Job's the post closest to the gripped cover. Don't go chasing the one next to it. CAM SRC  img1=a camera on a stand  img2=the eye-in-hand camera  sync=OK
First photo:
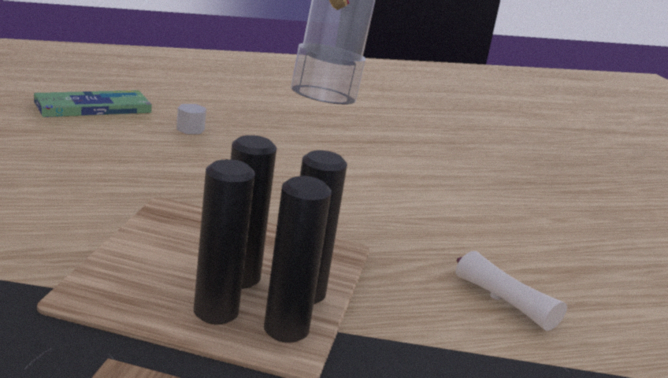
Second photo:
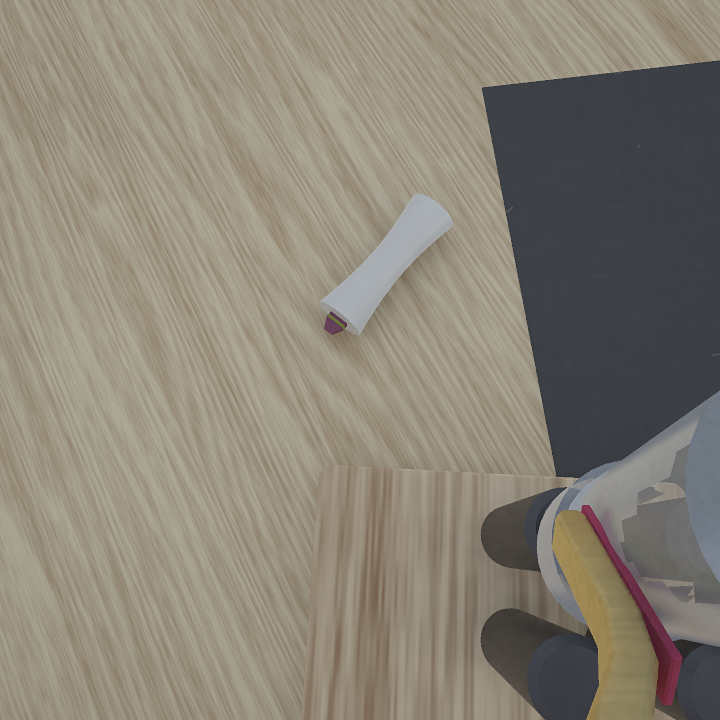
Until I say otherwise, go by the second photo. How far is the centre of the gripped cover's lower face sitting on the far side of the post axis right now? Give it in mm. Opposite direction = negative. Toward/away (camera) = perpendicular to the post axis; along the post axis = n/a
-0.3
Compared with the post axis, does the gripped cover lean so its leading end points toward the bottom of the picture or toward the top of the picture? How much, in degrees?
3.2° down
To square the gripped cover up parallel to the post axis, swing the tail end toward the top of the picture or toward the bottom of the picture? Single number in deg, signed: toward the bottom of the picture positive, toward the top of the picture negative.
3.2
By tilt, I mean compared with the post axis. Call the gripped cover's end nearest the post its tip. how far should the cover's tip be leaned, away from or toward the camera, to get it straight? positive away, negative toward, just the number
-5.2°
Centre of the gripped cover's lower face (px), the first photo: (323, 94)
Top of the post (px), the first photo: (325, 157)
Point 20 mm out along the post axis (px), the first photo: (332, 111)
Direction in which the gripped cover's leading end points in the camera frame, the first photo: [-0.21, 0.92, 0.32]
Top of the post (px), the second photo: (570, 530)
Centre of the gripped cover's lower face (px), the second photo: (614, 553)
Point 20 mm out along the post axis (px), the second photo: (600, 527)
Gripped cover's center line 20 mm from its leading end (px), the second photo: (647, 546)
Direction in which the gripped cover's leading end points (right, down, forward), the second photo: [0.13, 0.33, 0.94]
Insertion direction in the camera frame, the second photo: [0.04, 0.28, 0.96]
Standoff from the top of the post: 26.4 mm
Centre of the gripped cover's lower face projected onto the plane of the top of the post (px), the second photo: (572, 552)
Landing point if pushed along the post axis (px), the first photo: (314, 154)
